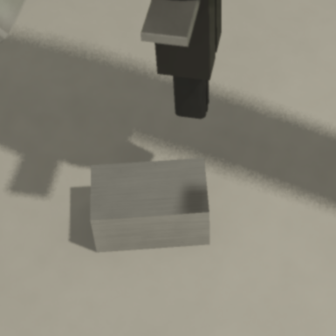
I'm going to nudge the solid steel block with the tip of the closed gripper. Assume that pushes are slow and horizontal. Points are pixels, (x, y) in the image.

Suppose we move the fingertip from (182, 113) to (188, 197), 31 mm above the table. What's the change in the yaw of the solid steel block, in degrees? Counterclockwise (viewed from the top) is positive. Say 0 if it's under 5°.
-39
